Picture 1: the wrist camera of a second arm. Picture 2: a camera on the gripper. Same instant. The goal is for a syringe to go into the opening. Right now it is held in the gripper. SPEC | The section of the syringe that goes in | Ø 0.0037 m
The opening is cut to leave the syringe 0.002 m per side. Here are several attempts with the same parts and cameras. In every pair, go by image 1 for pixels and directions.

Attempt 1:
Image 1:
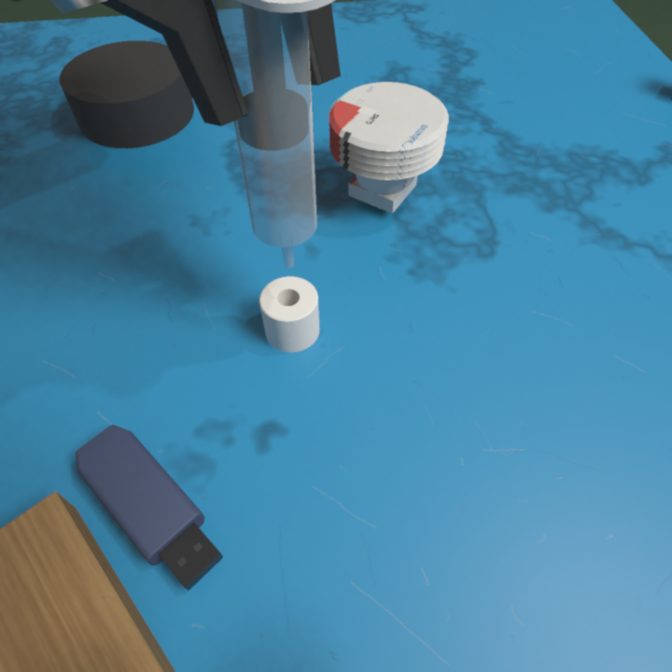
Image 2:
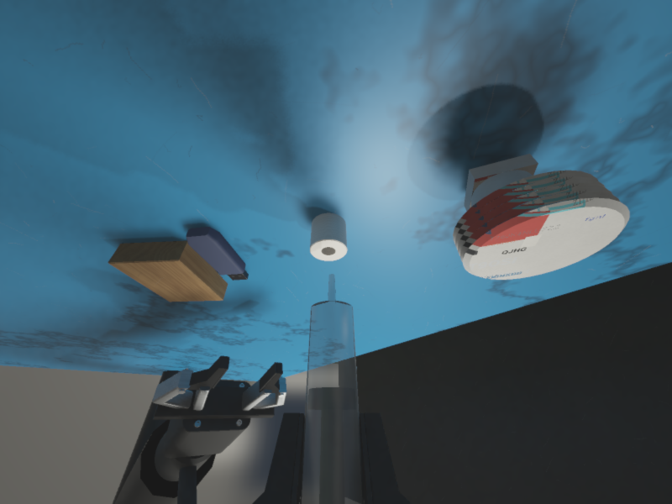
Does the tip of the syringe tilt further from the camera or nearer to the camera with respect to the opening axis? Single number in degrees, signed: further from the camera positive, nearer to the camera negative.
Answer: 0

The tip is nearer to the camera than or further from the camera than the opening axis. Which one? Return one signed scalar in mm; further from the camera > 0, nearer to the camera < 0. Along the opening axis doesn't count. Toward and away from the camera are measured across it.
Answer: 1.1

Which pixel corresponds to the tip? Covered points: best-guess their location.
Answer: [289, 264]

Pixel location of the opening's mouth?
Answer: [288, 297]

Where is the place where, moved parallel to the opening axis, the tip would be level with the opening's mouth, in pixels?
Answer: [292, 294]

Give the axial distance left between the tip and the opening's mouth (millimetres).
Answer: 14.5

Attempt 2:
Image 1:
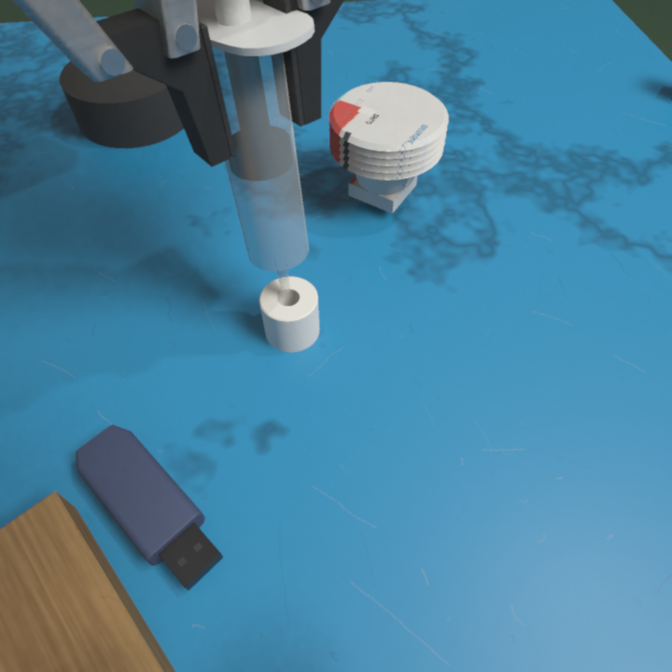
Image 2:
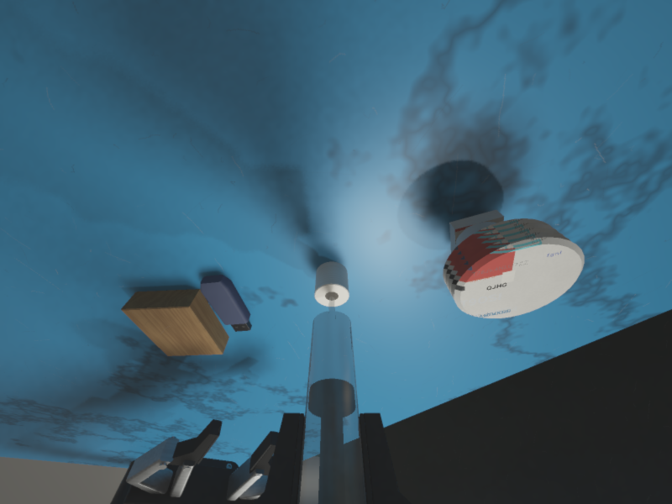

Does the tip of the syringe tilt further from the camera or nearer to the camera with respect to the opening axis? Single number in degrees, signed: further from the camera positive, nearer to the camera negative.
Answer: -5

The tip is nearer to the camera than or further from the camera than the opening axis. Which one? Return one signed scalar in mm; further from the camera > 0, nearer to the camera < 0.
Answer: 1.1

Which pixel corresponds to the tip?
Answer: [285, 289]

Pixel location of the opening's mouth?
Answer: [288, 297]

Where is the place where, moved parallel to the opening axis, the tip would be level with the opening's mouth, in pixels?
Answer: [286, 295]

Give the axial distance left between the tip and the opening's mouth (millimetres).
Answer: 2.9

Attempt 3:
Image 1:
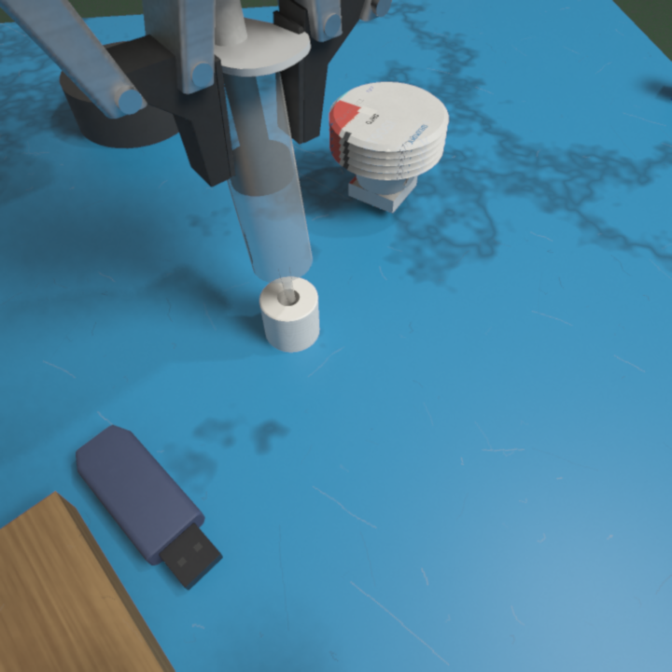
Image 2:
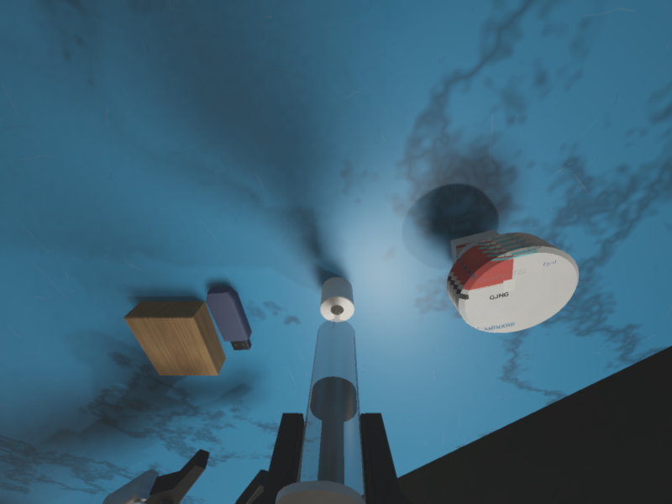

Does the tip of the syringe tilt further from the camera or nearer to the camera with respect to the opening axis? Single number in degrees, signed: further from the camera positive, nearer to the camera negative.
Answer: -4

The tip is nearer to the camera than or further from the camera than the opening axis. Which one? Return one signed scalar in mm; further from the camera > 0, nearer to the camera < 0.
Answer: -1.3

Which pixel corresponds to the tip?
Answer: [291, 299]

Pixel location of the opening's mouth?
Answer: [288, 297]

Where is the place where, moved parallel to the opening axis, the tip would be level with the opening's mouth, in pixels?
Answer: [291, 300]

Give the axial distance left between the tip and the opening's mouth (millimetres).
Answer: 0.3

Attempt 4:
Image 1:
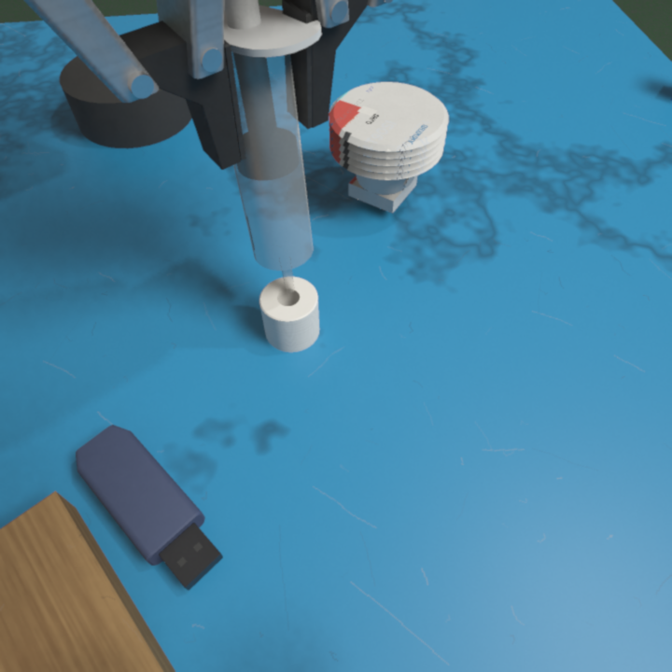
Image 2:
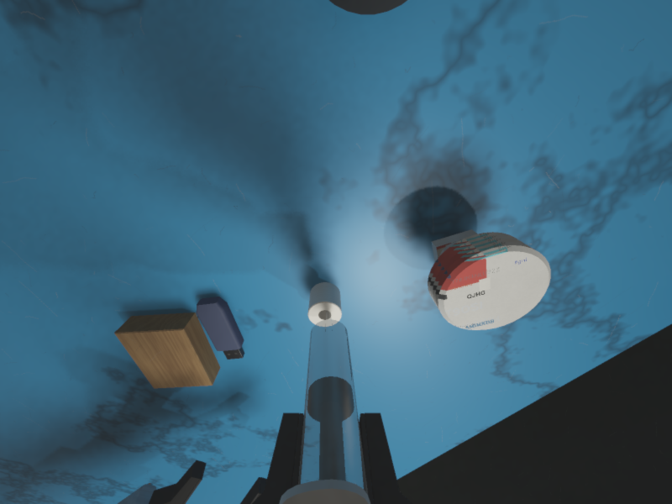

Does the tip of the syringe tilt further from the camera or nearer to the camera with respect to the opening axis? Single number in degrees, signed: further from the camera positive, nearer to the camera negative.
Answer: -6

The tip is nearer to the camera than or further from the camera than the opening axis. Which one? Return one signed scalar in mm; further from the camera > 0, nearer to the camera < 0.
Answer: 2.9

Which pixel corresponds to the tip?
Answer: [290, 289]

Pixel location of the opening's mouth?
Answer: [288, 297]

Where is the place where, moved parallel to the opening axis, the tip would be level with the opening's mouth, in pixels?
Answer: [290, 290]

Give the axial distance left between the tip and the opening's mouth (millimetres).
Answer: 0.6

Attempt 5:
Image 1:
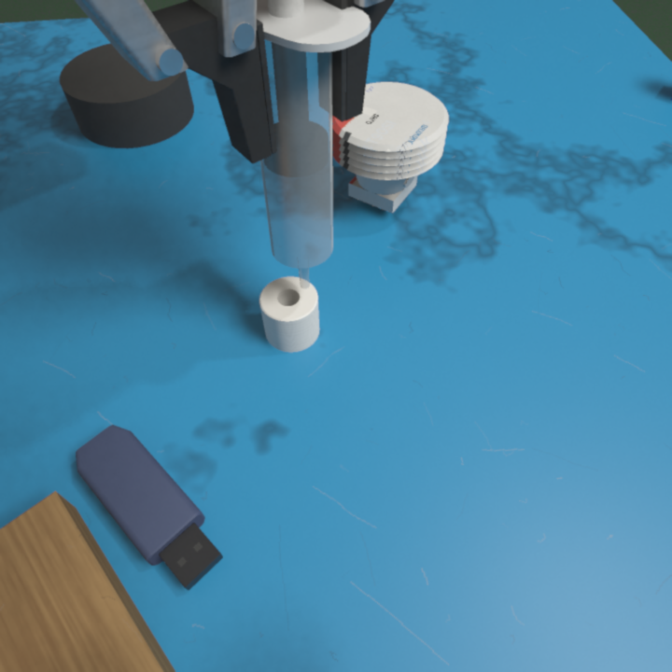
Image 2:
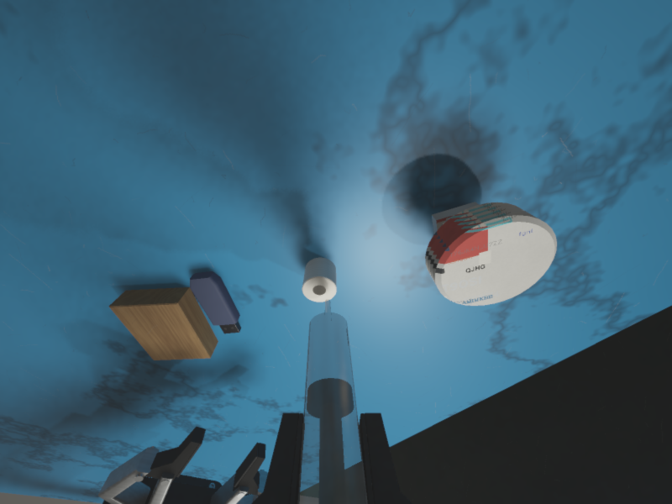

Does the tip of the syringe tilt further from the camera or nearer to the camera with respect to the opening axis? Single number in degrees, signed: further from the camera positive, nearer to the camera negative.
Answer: -3

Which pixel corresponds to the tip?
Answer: [304, 285]

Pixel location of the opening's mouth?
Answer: [288, 297]

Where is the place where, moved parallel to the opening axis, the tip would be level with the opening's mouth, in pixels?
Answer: [305, 296]

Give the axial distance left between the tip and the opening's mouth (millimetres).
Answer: 5.4
